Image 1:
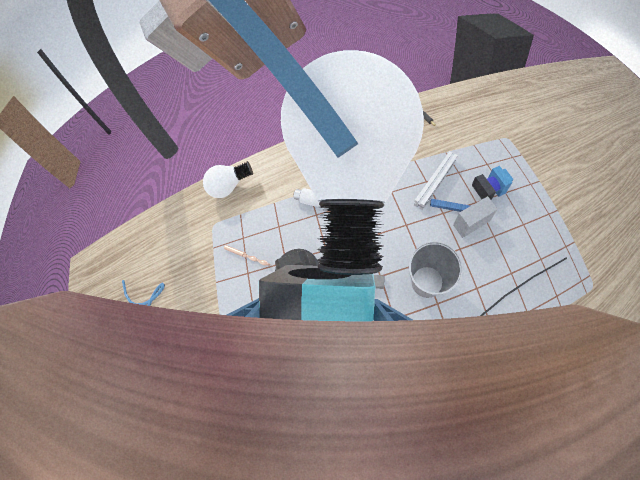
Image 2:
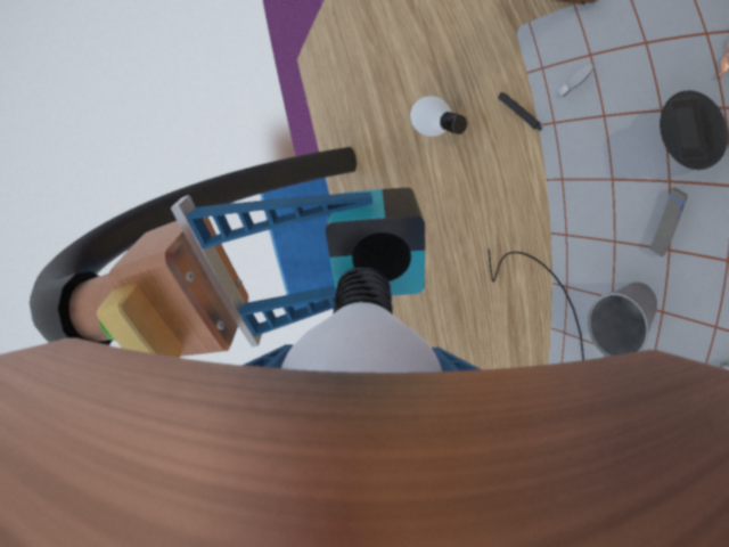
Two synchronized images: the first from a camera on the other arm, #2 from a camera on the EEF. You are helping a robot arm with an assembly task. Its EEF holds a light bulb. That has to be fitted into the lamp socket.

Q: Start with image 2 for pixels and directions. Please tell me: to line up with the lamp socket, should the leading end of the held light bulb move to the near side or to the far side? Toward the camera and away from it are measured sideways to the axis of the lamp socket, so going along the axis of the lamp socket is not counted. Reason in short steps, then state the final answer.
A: Image 2: leading end at (363, 287), lamp socket at (381, 258)
Image 1: leading end at (349, 269), lamp socket at (320, 273)
Let g be the gap along the axis, d the offset away from image 2's camera, and s the offset to the right in image 2
s ≈ -8.7 mm
In image 2 it looks 13.1 mm out along the axis: 0.54 g + 0.84 d + 0.05 s = 13.1
In image 1 it looks 1.7 mm out along the axis: 0.98 g - 0.04 d + 0.17 s = 1.7
Solving: g = 3.8 mm, d = 13.7 mm
Final answer: near side
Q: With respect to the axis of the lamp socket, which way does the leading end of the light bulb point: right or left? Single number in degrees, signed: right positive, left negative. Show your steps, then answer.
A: Leading end at (363, 287)
30 mm back along its center line: (362, 333)
If it were straight, that would be at (362, 333)
The difference has a component of 0.0 px right
At about 2.51 px/mm, that's 0.0 / 2.51 = 0.0 mm
Its tail end leans asin(0.0 / 30) = 0° that way
Final answer: 0
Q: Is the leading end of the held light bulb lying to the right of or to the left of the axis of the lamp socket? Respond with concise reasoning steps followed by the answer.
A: Leading end at (363, 287), lamp socket at (381, 258)
Gap along the axis ≈ 3.7 mm
Pushed straight in, it lands at (363, 283)
Its miss has a component of 18.7 px left
Scale that way ≈ 2.15 px/mm
Offset = 18.7 / 2.15 = 8.7 mm
Final answer: left
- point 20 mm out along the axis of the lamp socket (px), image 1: (321, 226)
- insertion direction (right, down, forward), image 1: [-0.02, 1.00, 0.04]
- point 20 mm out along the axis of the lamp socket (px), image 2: (383, 285)
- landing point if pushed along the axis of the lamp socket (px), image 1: (349, 278)
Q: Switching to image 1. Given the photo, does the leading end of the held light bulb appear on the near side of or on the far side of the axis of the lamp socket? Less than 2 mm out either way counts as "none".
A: near side
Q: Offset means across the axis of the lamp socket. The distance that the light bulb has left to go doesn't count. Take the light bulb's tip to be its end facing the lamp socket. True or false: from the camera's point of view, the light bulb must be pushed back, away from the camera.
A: True
